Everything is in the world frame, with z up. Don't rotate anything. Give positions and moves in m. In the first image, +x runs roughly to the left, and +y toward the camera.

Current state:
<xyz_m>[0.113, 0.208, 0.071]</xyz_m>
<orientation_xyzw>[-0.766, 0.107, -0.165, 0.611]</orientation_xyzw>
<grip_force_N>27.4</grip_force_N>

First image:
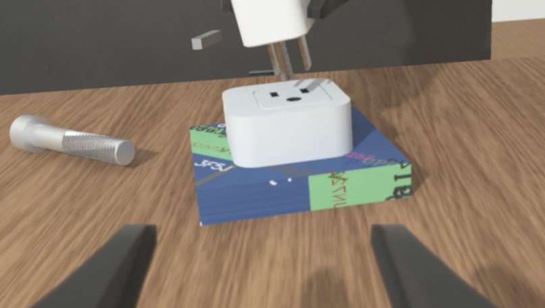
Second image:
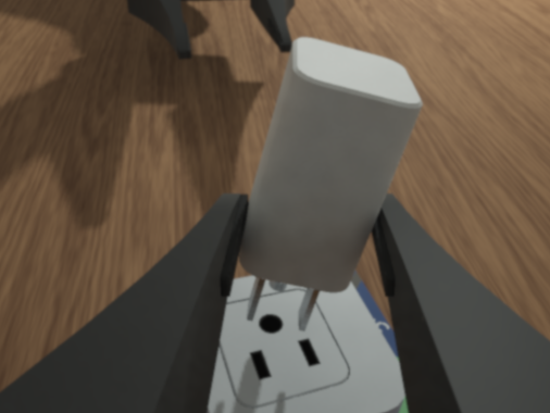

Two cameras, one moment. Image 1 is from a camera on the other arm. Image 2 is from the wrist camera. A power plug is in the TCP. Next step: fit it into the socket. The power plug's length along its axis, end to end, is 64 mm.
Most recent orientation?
[-0.766, 0.107, -0.165, 0.611]

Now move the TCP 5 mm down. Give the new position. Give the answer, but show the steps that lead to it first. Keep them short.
Now at [0.113, 0.208, 0.071]
Move by [0.000, 0.000, -0.005]
x: 0.113 + 0.000 = 0.113
y: 0.208 + 0.000 = 0.208
z: 0.071 - 0.005 = 0.066
So: [0.113, 0.208, 0.066]
